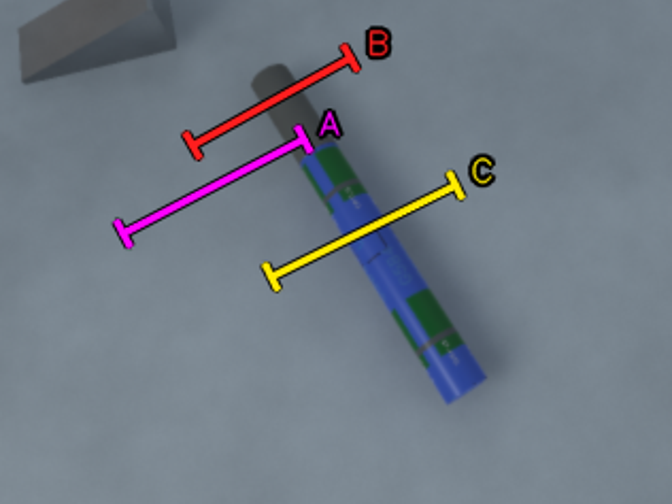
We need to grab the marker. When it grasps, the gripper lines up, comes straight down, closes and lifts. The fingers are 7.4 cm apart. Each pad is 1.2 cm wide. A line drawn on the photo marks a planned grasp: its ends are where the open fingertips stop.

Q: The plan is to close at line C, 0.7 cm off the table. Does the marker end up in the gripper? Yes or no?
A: Yes
